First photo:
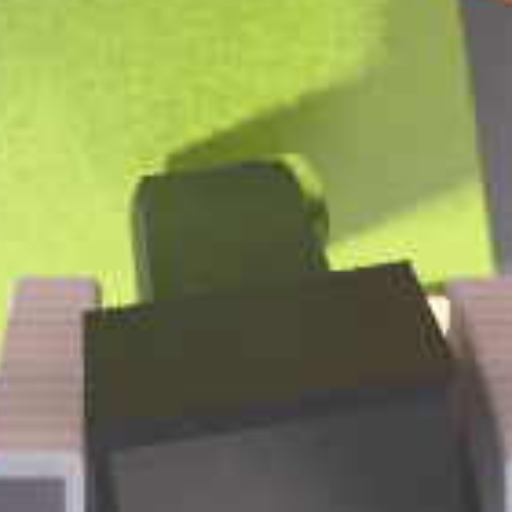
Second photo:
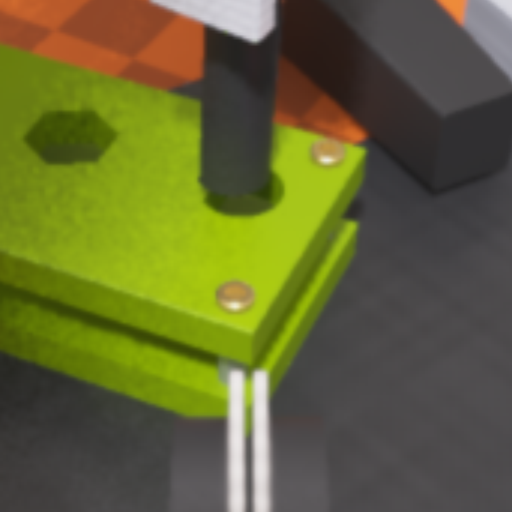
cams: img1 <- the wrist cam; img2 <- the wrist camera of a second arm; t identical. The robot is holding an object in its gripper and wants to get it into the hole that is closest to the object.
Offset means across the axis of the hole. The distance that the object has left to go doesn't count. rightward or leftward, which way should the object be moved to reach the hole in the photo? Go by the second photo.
rightward
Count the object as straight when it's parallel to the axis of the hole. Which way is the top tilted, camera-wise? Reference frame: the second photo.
Away from the camera.
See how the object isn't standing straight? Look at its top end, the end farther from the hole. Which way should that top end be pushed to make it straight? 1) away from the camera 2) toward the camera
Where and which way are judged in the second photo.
2
